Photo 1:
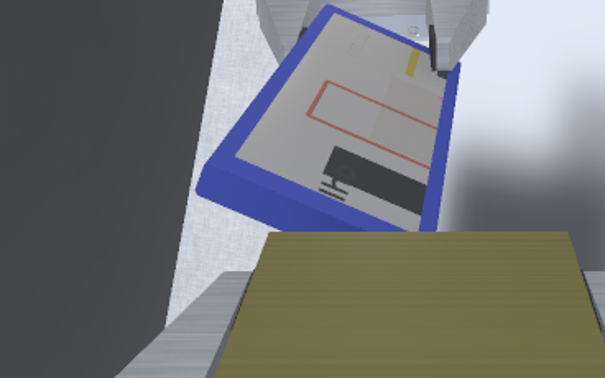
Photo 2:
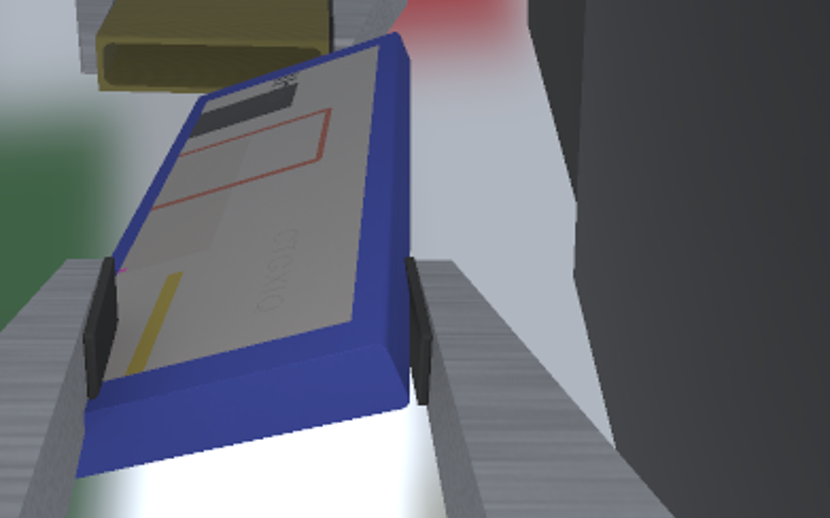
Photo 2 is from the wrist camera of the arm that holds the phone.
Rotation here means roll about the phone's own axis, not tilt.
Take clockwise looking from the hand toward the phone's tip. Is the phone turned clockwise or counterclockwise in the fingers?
counterclockwise
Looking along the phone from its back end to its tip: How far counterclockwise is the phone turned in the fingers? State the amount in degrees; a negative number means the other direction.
+23
